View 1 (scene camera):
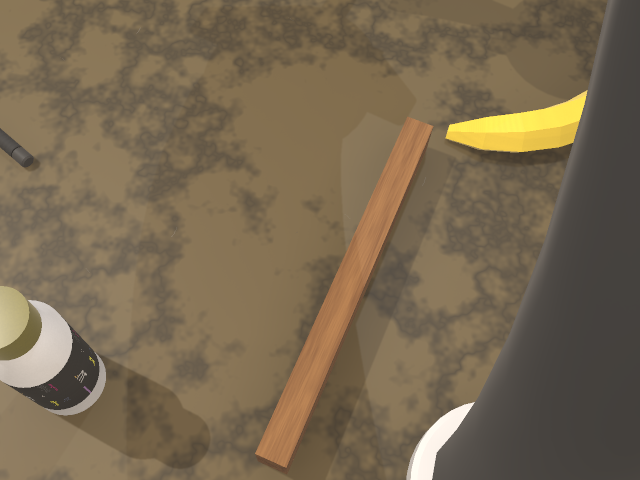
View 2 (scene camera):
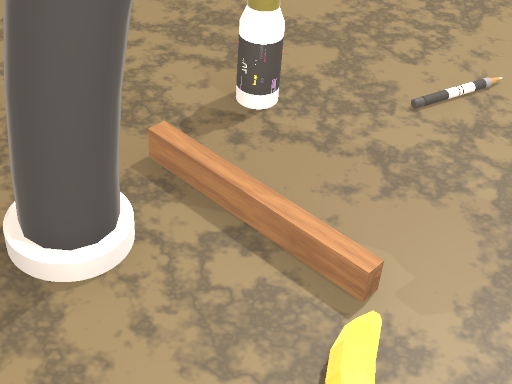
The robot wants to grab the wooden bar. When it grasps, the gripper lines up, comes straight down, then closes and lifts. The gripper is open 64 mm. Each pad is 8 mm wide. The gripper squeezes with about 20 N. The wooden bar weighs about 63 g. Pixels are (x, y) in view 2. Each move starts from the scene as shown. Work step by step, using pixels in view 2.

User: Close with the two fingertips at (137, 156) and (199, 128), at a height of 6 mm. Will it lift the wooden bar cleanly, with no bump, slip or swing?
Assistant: Way in: clear.
The fingers overlap it by 22 mm from their tips.
Width at the pads: 16 mm
Once gripped, the pads press on it head-on.
Weight: about 63 g
Center of mass: (254, 203), 108 mm horizontally from the middle of where it's gripped
The pads can hold that.
Answer: Yes

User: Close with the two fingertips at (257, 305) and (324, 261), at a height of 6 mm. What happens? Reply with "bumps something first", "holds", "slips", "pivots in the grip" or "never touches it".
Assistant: Way in: a finger hits the wooden bar at (335, 241).
Answer: bumps something first

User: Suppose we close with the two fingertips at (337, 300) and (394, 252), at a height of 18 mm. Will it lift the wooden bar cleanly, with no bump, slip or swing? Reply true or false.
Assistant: Way in: clear.
The fingers overlap it by 10 mm from their tips.
Width at the pads: 16 mm
Once gripped, the pads press on it head-on.
Weight: about 63 g
Center of mass: (254, 203), 105 mm horizontally from the middle of where it's gripped
The pads can hold that.
Answer: true

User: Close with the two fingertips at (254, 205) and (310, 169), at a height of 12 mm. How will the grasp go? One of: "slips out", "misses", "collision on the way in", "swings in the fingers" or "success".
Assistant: Way in: a finger hits the wooden bar at (249, 187).
Answer: collision on the way in
